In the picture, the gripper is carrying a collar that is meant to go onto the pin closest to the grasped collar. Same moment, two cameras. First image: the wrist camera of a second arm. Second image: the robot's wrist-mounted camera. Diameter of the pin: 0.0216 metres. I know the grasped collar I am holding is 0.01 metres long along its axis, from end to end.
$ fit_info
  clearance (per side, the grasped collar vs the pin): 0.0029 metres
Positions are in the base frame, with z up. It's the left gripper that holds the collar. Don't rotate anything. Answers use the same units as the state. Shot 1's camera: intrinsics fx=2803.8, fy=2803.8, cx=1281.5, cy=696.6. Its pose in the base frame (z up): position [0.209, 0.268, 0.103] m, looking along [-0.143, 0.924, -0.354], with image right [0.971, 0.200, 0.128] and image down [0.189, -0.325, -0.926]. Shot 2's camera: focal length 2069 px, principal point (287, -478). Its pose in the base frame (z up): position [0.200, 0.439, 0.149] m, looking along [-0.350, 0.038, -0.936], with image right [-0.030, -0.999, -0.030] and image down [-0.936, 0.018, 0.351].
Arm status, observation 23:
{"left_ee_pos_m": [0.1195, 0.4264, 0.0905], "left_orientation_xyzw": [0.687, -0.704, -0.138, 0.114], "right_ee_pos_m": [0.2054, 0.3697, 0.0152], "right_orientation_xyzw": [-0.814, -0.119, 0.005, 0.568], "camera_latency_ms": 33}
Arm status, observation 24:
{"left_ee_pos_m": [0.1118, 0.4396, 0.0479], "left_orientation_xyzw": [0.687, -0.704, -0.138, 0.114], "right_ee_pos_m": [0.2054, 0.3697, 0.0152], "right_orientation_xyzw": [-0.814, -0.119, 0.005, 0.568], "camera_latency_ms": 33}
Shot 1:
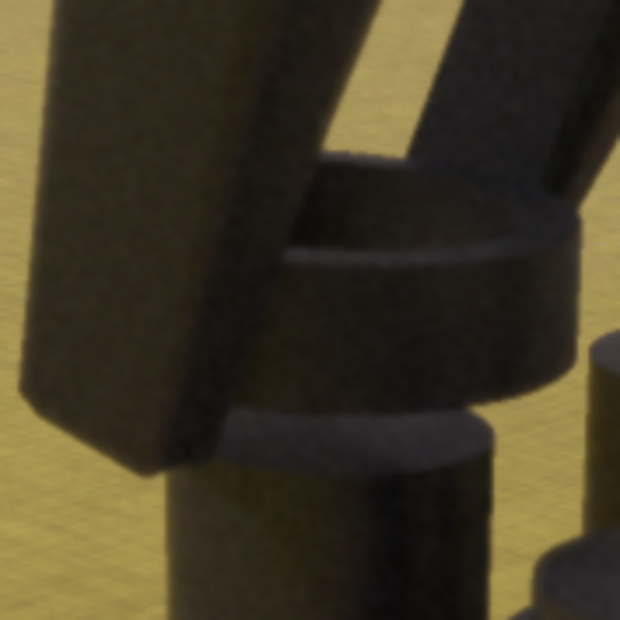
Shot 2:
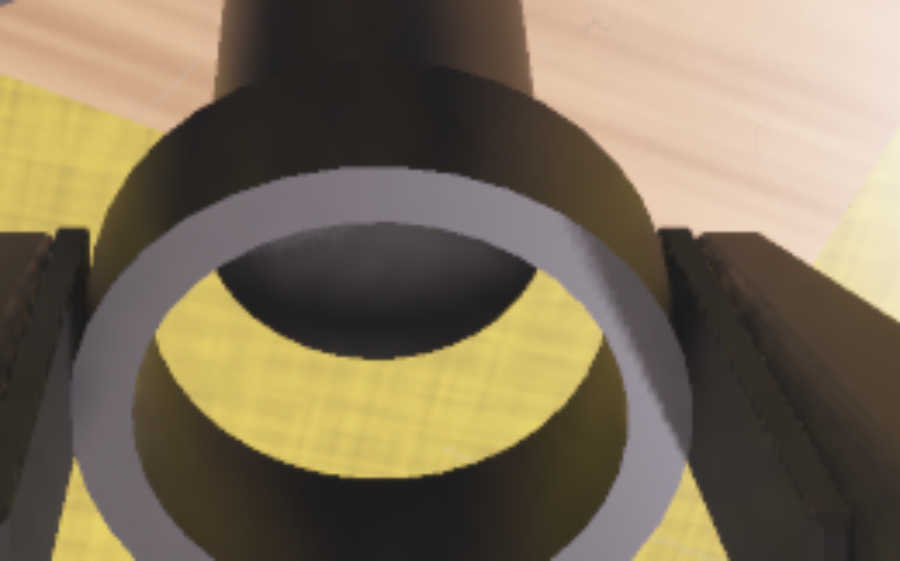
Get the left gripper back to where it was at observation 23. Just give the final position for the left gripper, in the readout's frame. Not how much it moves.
[0.1195, 0.4264, 0.0905]

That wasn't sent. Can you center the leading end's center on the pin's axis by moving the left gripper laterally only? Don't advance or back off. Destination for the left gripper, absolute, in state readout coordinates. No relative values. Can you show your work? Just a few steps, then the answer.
Now at [0.1118, 0.4396, 0.0479]
Move by [0.0011, 0.0001, 0.0000]
x: 0.1118 + 0.0011 = 0.1129
y: 0.4396 + 0.0001 = 0.4397
z: 0.0479 + 0.0000 = 0.0479
Answer: [0.1129, 0.4397, 0.0479]
